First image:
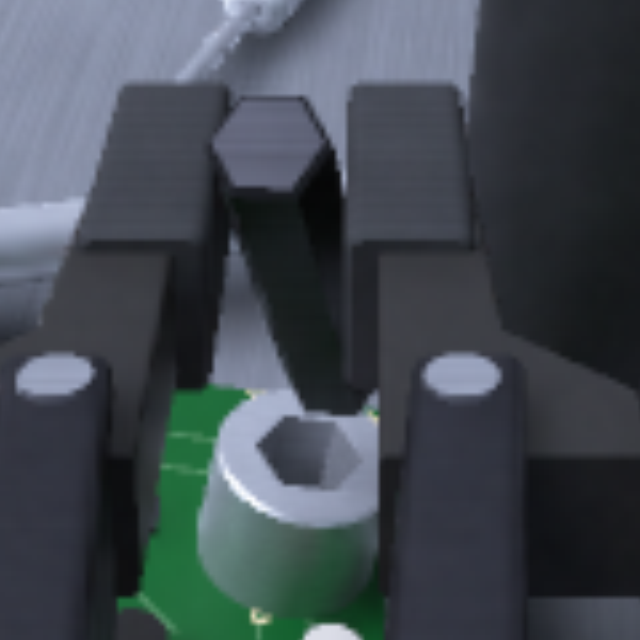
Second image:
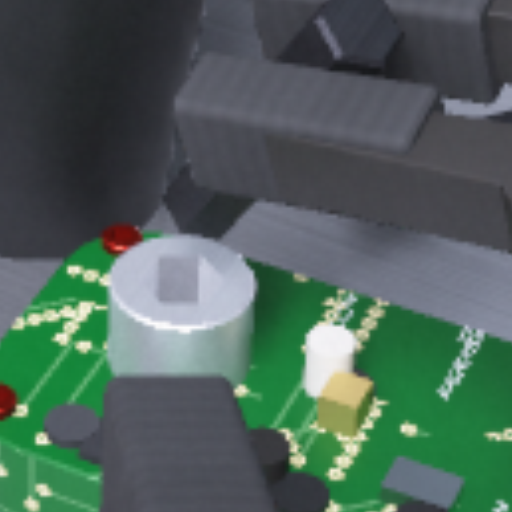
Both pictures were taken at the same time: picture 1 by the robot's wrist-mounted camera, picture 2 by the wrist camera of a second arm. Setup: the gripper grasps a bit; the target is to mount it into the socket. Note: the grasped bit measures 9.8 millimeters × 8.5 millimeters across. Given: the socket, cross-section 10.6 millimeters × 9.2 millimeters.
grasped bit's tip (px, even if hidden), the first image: [335, 372]
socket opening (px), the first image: [309, 452]
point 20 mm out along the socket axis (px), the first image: [349, 293]
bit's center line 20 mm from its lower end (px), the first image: [311, 290]
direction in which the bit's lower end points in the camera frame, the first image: [0.09, 0.57, 0.82]
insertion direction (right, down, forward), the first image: [-0.20, 0.87, 0.45]
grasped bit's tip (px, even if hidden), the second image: [198, 206]
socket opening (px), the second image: [181, 279]
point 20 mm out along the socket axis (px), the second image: [185, 150]
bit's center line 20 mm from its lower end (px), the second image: [259, 138]
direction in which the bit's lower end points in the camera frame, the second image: [-0.21, 0.42, 0.88]
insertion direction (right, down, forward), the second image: [0.06, 0.81, 0.58]
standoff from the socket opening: 12 mm
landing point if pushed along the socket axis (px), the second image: [195, 282]
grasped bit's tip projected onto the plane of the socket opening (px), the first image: [311, 466]
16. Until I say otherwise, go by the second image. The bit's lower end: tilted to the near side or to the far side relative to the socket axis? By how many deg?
far side, 27°
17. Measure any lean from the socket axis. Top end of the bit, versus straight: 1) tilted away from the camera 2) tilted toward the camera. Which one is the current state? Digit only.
2
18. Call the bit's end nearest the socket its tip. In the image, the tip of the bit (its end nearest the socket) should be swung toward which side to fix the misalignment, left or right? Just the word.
right
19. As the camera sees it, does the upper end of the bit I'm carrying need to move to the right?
No
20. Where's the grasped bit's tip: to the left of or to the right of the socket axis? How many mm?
right, 2 mm
